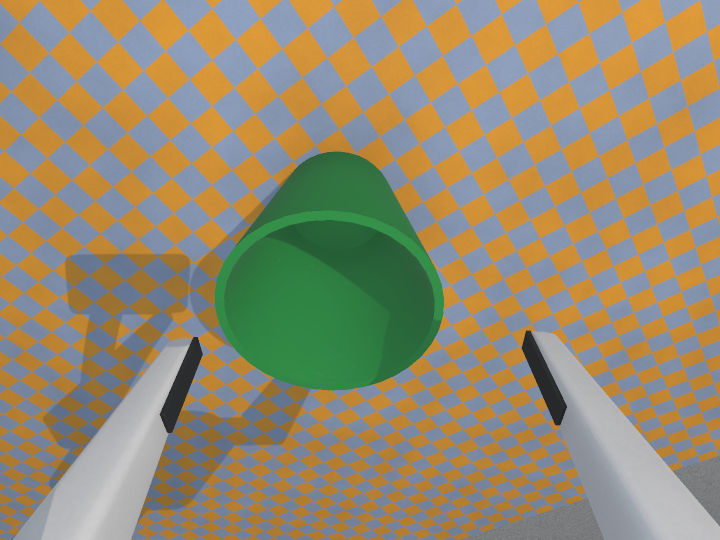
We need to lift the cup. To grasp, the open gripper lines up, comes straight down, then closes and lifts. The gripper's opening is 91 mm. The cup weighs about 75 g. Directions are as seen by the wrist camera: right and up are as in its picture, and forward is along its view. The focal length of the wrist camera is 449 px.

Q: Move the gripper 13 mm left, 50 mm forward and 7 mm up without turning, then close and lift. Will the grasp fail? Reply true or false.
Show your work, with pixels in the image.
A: Open fingertips: (213, 305) and (444, 301)
Their height above the table: 86 mm
Way in: clear.
The fingers overlap it by 8 mm from their tips.
Width at the pads: 84 mm
Once gripped, the pads press on it head-on.
Weight: about 75 g
Center of mass: (334, 245), 3 mm horizontally from the middle of where it's gripped
The pads can hold that.
Answer: false
